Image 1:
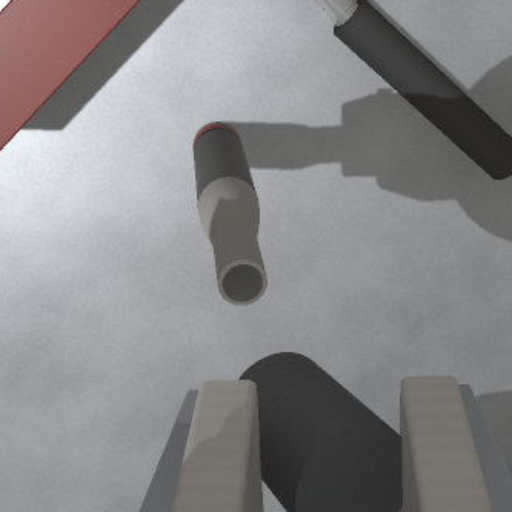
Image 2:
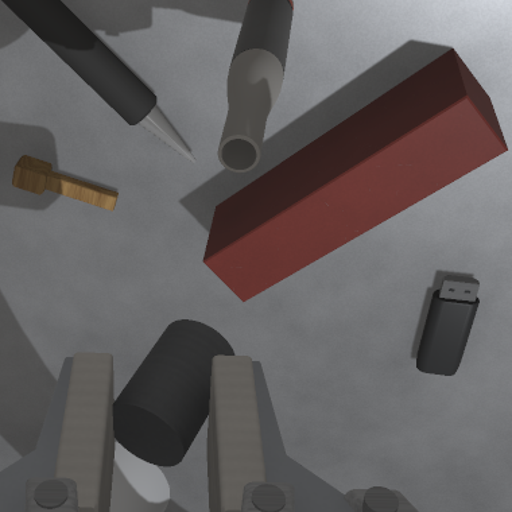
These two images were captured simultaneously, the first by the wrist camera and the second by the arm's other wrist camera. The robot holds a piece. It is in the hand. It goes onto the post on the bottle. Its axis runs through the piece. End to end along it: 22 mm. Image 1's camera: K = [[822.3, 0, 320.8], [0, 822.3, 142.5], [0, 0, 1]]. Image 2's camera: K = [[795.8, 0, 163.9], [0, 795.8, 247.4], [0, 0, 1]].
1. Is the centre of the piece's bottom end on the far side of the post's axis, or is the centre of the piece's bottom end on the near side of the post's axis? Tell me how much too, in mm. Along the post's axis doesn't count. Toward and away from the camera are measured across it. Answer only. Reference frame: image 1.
near side, 9.3 mm
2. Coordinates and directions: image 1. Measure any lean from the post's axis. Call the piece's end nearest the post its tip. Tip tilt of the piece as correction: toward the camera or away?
As correction, the tip should be tilted 3.2° toward the camera.
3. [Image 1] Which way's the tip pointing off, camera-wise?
Away from the camera.
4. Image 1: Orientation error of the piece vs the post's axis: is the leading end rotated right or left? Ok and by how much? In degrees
left, 17.8 deg
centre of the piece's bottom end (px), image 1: (277, 404)
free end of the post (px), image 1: (242, 283)
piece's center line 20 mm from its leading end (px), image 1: (347, 478)
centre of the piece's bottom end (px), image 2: (200, 349)
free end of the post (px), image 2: (238, 154)
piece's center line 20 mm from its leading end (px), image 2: (149, 427)
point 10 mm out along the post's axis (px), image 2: (234, 175)
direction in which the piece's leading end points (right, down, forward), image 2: [0.46, -0.59, 0.67]
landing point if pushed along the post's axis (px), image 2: (234, 187)
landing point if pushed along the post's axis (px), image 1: (242, 240)
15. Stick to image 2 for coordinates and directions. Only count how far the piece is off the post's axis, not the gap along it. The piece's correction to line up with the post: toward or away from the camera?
Toward
